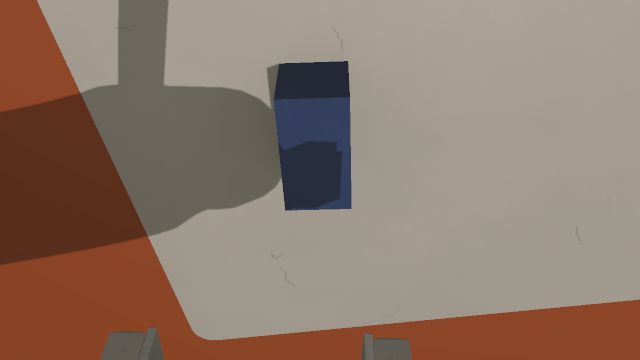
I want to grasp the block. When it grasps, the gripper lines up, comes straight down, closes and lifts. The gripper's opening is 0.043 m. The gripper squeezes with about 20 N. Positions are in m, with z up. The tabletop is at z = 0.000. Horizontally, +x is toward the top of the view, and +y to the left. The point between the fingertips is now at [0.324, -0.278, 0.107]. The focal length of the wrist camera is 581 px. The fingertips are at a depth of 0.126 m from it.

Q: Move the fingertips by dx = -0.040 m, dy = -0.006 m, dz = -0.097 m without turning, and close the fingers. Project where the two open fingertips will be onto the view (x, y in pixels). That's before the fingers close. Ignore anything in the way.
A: [250, 204] and [360, 207]

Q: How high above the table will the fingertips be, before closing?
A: 0.009 m

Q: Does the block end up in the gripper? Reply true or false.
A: false

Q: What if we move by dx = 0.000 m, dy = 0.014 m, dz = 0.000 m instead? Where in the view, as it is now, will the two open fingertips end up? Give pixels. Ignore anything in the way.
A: [97, 350] and [295, 355]

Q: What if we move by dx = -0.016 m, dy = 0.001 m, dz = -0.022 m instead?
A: [189, 319] and [352, 323]

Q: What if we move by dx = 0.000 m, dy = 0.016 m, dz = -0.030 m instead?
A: [126, 253] and [292, 257]

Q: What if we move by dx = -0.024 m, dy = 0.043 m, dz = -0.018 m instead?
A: [34, 349] and [195, 354]

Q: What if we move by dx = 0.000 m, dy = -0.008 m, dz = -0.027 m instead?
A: [217, 261] and [386, 266]
